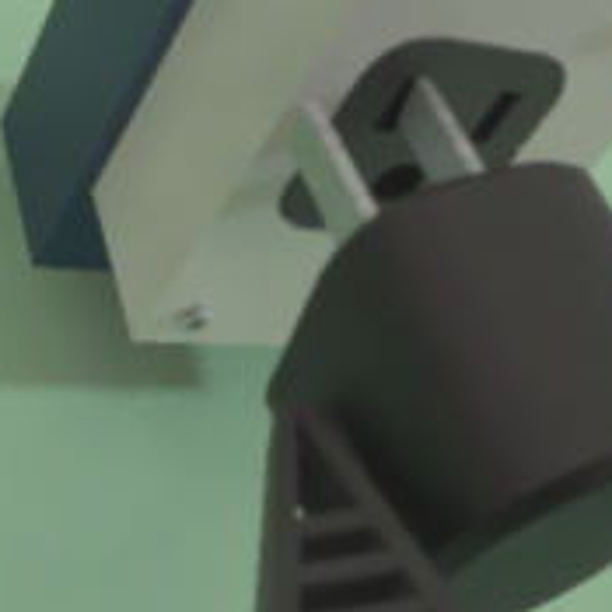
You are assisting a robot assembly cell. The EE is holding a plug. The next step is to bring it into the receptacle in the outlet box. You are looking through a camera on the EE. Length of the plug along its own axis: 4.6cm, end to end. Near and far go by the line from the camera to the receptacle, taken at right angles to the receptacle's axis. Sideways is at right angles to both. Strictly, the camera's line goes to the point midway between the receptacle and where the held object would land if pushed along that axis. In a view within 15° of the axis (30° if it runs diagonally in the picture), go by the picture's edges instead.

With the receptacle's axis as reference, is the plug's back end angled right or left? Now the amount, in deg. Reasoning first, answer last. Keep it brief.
Leading end at (344, 142)
30 mm back along its center line: (476, 399)
If it were straight, that would be at (449, 400)
The difference has a component of 24.6 px right
At about 11.3 px/mm, that's 24.6 / 11.3 = 2.2 mm
Its back end leans asin(2.2 / 30) = 4° that way, so its leading end points left
So: 4 degrees right
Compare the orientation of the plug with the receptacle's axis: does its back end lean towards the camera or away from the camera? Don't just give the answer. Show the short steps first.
Leading end at (344, 142)
30 mm back along its center line: (476, 399)
If it were straight, that would be at (449, 400)
The difference has a component of 12.4 px away from the camera
At about 4.57 px/mm, that's 12.4 / 4.57 = 2.7 mm
Its back end leans asin(2.7 / 30) = 5° that way, so its leading end points towards the camera
So: Away
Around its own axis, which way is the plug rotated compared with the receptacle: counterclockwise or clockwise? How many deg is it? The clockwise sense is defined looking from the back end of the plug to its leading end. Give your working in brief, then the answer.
Across its leading end, its midline runs from (281, 155) to (403, 130)
Matched to the receptacle, that would run from (288, 142) to (396, 142)
So it's rolled about 15° counterclockwise
So: 15 degrees counterclockwise
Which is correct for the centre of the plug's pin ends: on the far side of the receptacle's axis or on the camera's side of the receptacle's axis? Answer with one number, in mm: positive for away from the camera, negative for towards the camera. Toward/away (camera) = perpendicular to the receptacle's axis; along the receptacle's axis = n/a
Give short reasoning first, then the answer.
Leading end at (344, 142), receptacle at (424, 146)
Gap along the axis ≈ 0.8 mm
Pushed straight in, it lands at (341, 136)
Its miss has a component of 44.8 px towards the camera
Scale that way ≈ 5.7 px/mm
Offset = 44.8 / 5.7 = 7.9 mm
So: -7.9
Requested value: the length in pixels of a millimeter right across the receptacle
9.4
